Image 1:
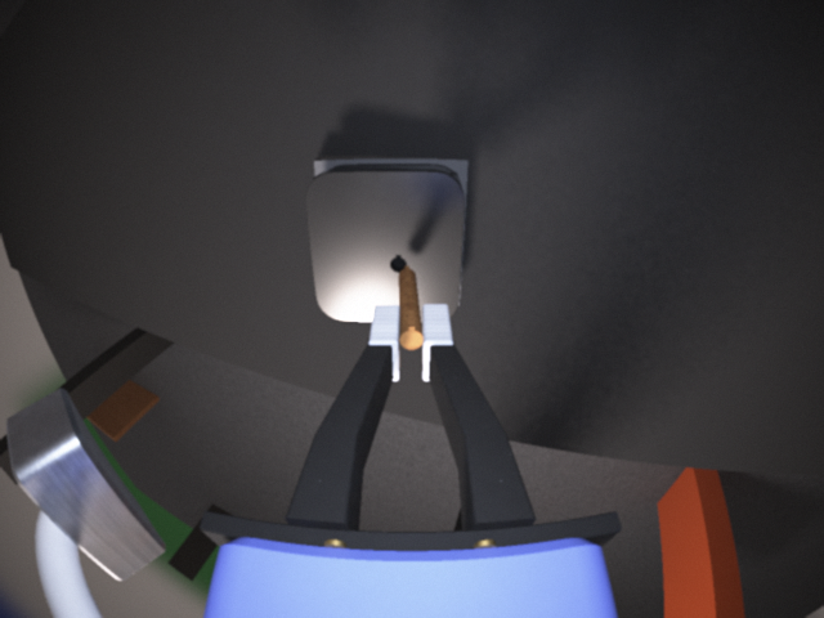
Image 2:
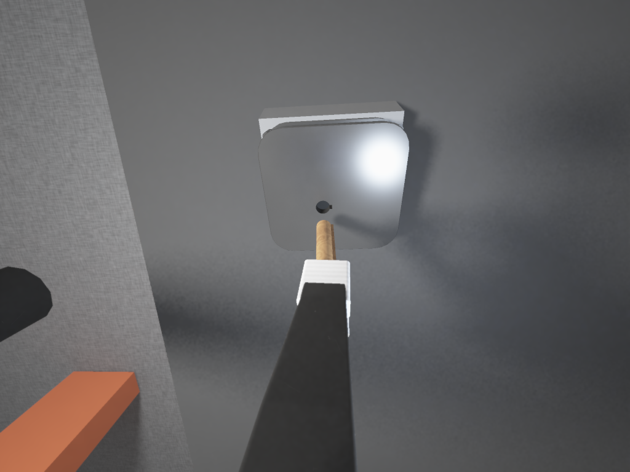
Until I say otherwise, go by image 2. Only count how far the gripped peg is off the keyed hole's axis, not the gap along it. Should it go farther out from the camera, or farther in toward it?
Farther in toward the camera, 6.3 mm.

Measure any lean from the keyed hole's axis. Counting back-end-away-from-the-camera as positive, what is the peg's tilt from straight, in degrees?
6.1 degrees

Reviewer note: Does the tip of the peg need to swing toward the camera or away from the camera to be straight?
The tip needs to swing 6.1° away from the camera.

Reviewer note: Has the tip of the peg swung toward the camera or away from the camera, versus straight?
The tip has swung 6.1° toward the camera.
